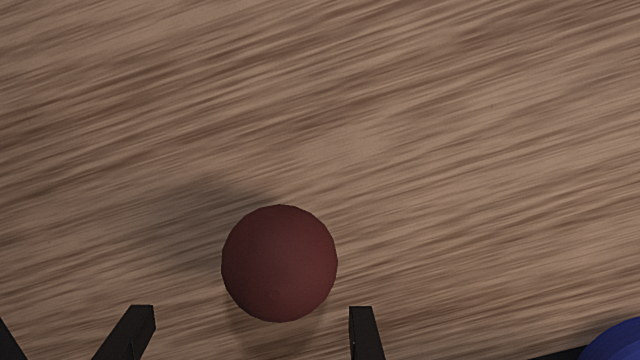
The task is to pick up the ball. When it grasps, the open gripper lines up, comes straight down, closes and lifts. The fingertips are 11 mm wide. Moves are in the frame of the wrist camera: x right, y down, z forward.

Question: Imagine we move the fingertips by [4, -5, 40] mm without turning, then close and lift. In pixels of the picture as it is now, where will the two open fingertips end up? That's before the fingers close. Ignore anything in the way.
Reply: [192, 283] and [352, 283]

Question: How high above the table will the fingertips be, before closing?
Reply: 49 mm

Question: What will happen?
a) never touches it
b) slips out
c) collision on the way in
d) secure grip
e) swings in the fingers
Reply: b

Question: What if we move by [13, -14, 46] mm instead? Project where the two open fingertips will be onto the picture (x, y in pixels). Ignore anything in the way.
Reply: [214, 261] and [370, 262]

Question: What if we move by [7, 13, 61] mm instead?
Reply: [209, 307] and [355, 308]

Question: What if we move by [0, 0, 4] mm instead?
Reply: [158, 314] and [348, 315]

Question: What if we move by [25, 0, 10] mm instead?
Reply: [223, 309] and [407, 310]

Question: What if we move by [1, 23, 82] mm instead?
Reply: [207, 314] and [342, 315]

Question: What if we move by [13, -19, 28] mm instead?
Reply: [206, 257] and [374, 258]

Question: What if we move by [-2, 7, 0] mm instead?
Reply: [150, 334] and [344, 335]
